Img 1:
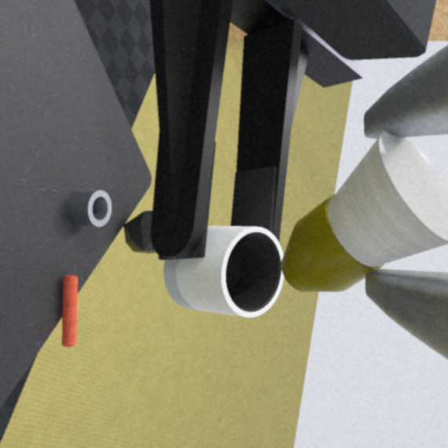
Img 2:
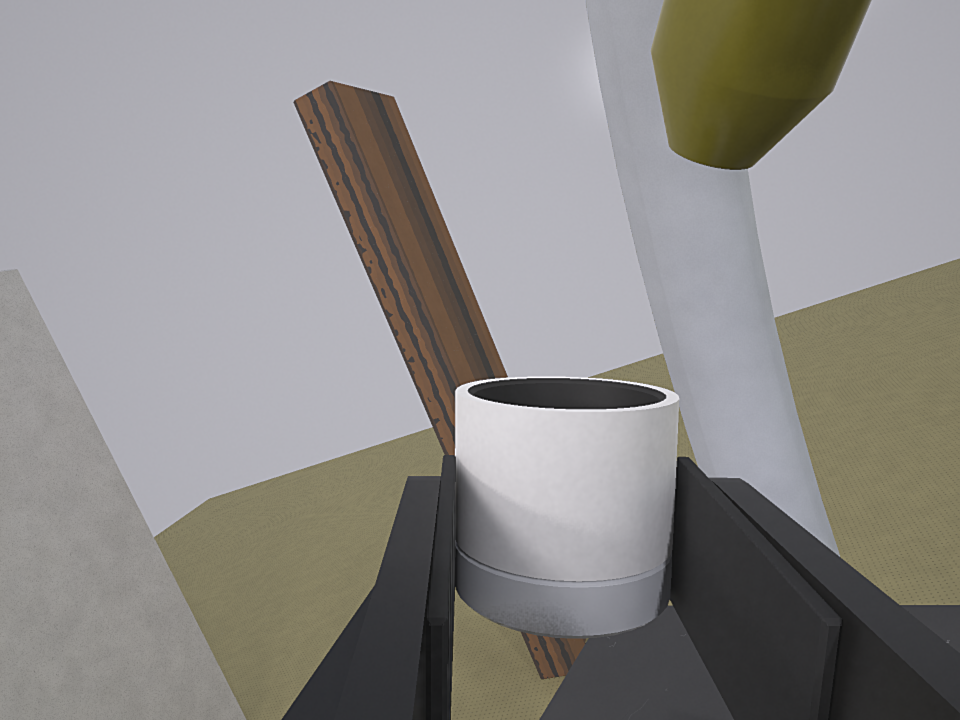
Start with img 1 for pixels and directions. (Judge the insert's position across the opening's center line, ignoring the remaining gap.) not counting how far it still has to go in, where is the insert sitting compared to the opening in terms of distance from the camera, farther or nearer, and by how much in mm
nearer, 16.0 mm
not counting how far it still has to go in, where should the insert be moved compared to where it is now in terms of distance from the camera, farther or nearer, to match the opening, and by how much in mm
farther, 16.0 mm
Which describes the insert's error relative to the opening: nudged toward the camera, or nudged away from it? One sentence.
It's nudged toward the camera.
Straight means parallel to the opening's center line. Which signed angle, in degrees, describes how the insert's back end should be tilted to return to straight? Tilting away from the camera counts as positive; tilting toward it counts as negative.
+5°
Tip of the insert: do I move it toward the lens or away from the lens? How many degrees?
Toward the lens, 5°
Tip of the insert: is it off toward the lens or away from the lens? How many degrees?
Away from the lens, 5°
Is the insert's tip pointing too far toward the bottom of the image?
Yes
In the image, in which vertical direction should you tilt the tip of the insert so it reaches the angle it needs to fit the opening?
Up
